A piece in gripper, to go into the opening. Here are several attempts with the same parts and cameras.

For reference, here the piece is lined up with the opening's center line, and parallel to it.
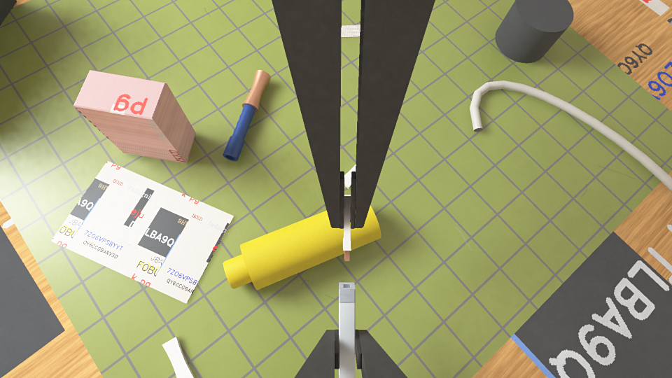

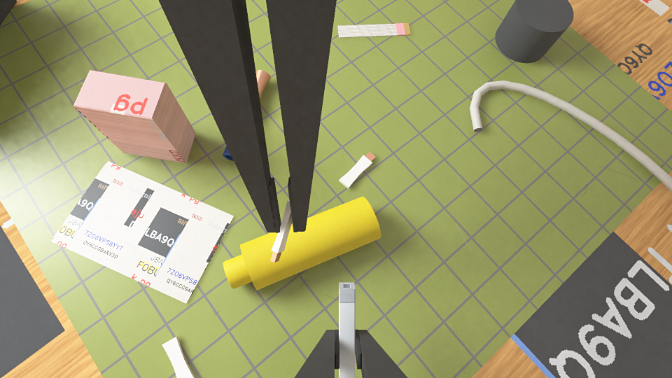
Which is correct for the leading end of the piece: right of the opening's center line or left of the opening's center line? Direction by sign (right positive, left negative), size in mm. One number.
-31
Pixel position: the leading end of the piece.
(274, 261)

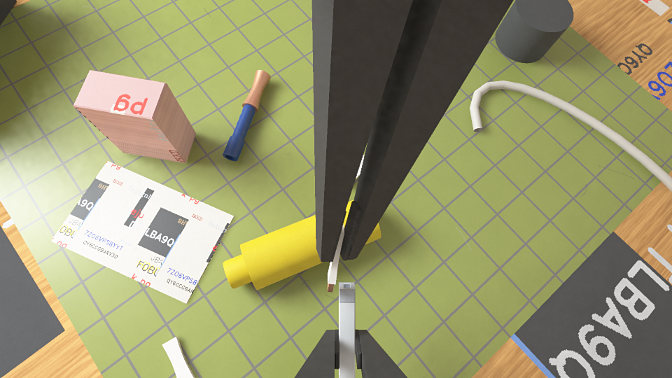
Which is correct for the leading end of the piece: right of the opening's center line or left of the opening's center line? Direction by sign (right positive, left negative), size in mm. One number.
-7
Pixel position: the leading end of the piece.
(330, 288)

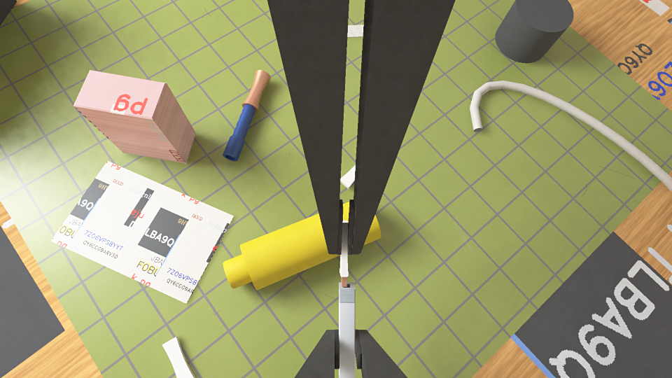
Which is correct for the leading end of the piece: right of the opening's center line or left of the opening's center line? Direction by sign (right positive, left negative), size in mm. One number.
-1
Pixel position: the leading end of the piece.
(343, 285)

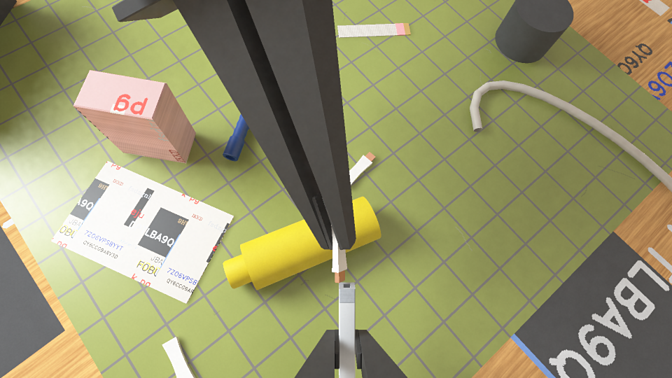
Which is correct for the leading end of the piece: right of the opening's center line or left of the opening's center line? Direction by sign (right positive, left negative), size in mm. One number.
-3
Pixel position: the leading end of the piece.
(340, 281)

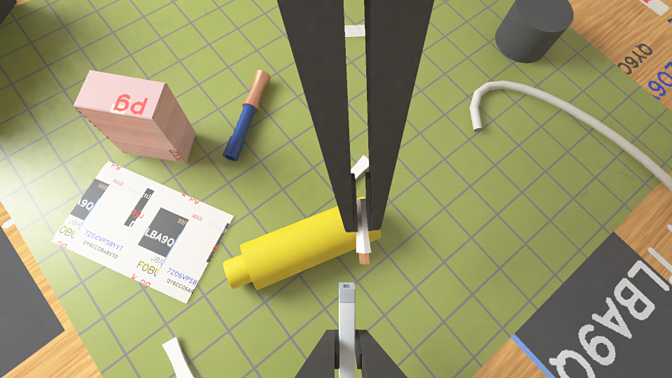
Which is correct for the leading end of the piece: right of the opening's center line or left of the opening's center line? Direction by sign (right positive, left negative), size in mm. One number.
7
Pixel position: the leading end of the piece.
(364, 263)

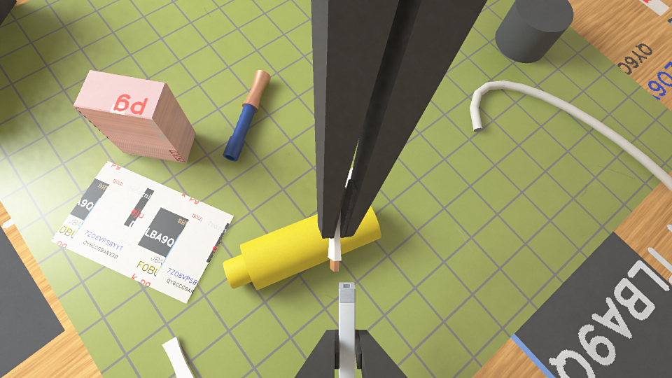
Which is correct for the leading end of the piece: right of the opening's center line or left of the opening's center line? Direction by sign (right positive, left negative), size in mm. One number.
-5
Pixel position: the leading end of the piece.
(334, 270)
